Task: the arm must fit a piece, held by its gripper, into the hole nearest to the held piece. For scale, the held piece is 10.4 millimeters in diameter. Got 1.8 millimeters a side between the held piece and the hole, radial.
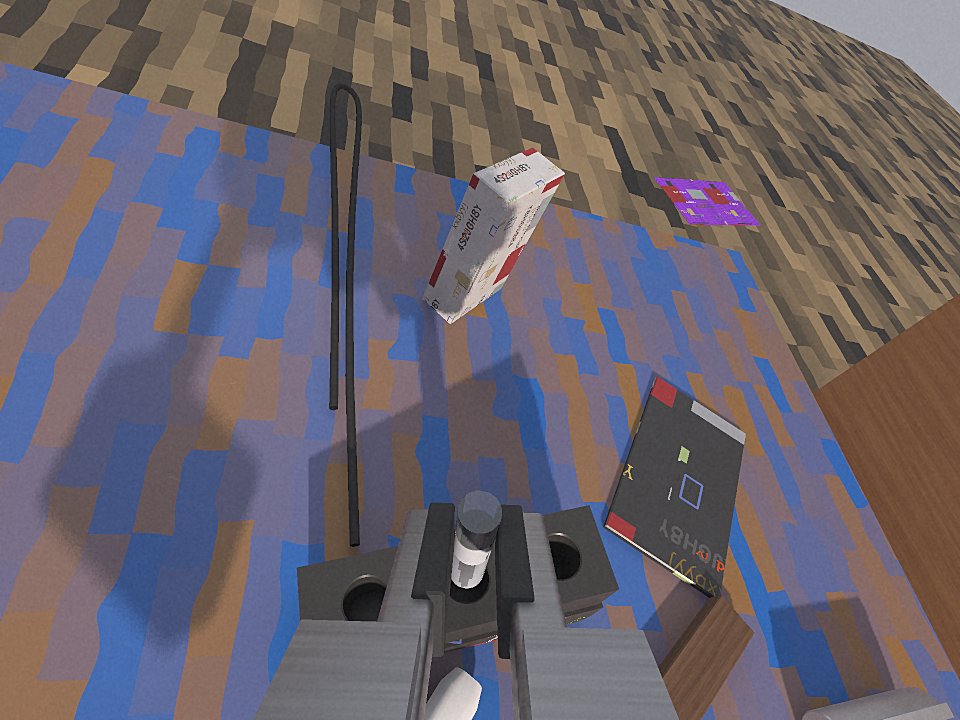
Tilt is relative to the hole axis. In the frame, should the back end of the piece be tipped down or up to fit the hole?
down
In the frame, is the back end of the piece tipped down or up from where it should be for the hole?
up
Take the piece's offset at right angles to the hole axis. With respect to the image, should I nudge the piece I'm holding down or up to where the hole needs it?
down
